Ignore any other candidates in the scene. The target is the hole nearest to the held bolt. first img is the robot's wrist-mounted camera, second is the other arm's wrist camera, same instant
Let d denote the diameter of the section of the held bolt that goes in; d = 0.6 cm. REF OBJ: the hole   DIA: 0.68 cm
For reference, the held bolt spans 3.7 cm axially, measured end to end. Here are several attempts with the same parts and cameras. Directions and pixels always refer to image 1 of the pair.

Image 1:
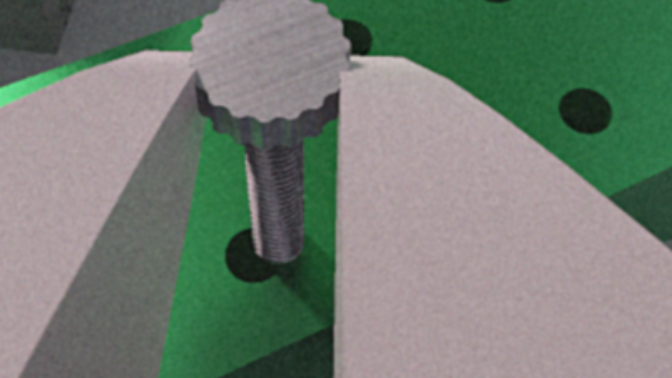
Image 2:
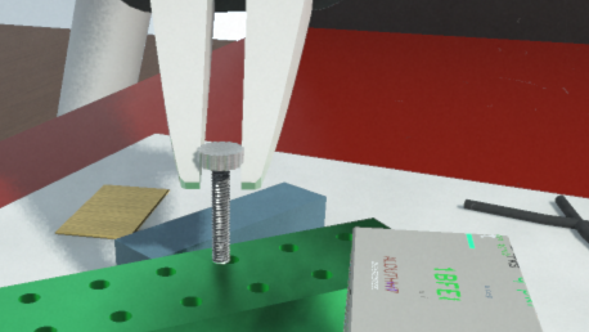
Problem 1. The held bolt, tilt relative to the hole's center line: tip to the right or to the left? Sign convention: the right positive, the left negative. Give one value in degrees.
0
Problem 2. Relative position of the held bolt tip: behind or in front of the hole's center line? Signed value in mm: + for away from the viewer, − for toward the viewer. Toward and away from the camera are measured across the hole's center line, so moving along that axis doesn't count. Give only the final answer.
1.3
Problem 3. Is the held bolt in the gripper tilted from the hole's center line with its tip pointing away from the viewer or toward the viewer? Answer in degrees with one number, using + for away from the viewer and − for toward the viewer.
0
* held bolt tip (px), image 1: [279, 240]
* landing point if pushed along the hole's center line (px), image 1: [279, 242]

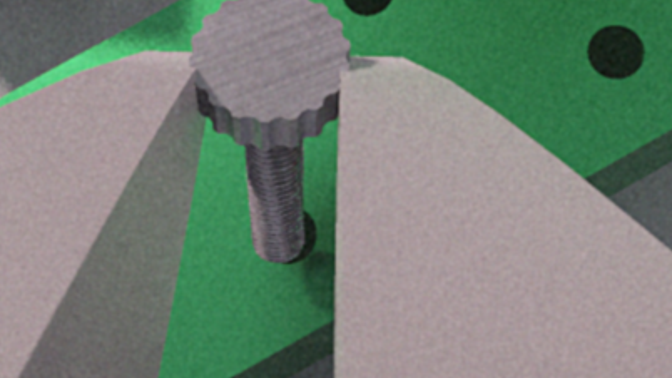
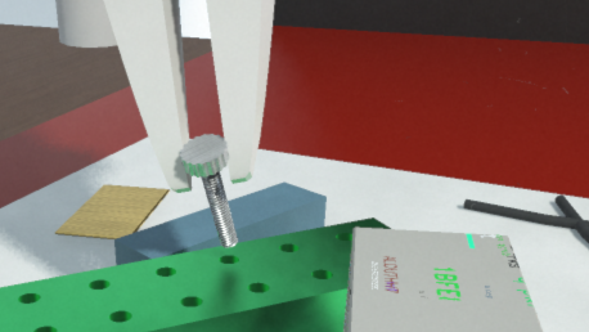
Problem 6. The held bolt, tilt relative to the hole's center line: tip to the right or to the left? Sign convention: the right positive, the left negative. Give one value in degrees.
-11
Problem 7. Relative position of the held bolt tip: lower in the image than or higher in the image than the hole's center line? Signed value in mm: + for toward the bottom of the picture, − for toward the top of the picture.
1.3
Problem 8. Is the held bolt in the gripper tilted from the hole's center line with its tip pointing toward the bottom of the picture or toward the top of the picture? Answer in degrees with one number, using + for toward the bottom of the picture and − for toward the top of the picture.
19
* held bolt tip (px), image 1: [278, 240]
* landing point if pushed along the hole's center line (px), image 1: [289, 246]

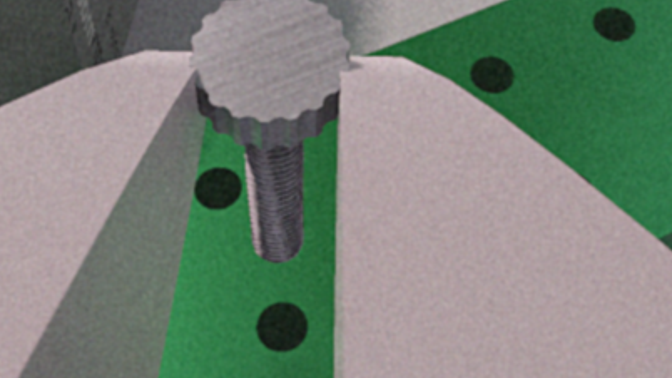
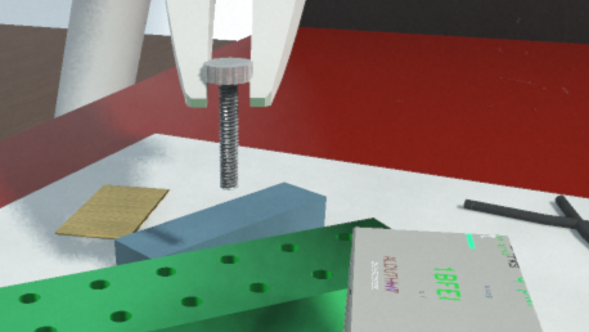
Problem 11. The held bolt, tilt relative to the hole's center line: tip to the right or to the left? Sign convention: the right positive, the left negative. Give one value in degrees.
0
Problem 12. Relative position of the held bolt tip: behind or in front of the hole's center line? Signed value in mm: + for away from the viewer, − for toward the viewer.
-0.1
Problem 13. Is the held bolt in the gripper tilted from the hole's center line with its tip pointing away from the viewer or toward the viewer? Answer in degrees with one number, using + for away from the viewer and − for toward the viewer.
0
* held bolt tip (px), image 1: [278, 240]
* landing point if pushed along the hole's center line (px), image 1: [283, 327]

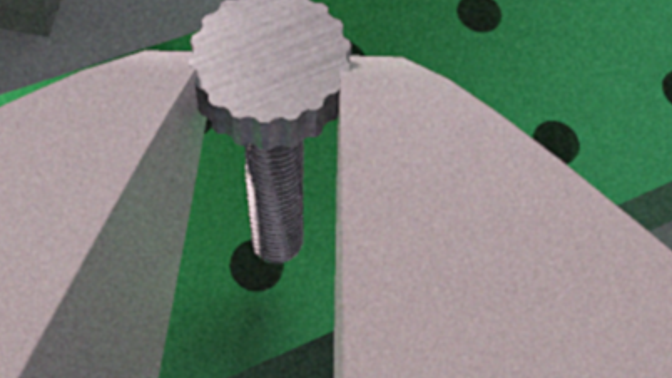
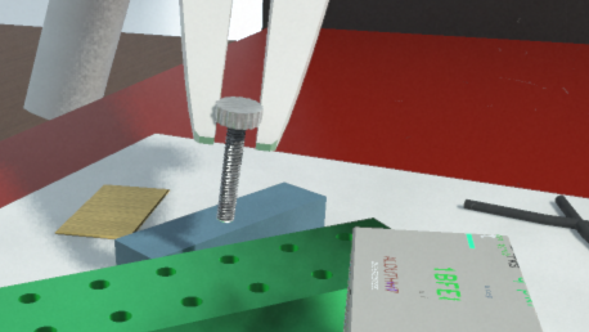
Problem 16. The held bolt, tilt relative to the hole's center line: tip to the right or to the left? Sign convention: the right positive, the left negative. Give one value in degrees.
7
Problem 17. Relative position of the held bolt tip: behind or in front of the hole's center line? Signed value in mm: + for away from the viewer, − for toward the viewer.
-1.6
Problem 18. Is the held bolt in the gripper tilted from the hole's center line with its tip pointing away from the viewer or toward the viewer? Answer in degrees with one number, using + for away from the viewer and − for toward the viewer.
-4
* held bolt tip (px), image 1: [278, 240]
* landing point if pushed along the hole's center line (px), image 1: [267, 280]
